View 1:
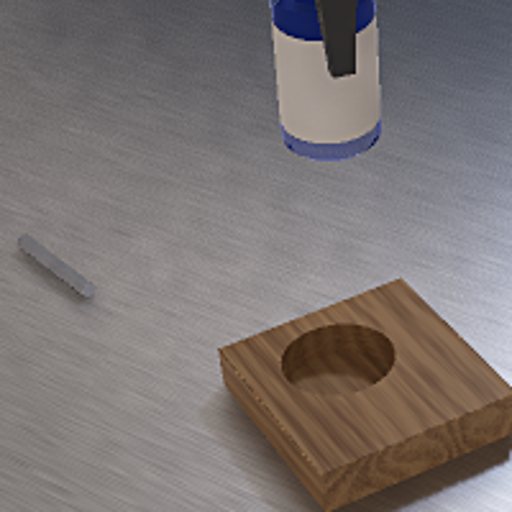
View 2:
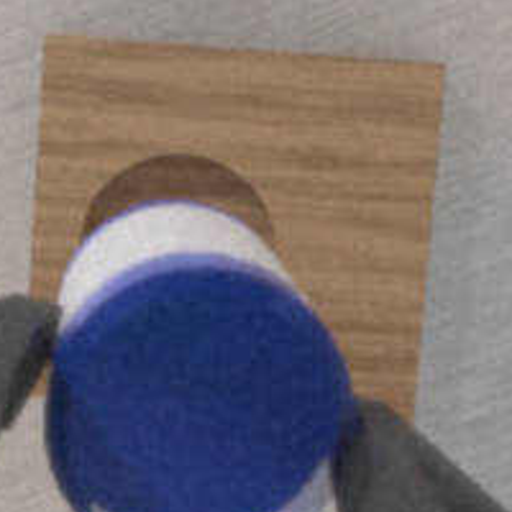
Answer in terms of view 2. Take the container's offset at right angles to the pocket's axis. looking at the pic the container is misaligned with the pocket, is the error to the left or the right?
to the right

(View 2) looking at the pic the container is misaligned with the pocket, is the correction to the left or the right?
to the left

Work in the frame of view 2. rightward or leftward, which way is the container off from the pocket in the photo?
rightward

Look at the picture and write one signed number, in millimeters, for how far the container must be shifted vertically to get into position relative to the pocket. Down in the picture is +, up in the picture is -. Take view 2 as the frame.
+6 mm

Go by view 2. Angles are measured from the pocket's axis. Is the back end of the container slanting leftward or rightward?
It slants rightward.
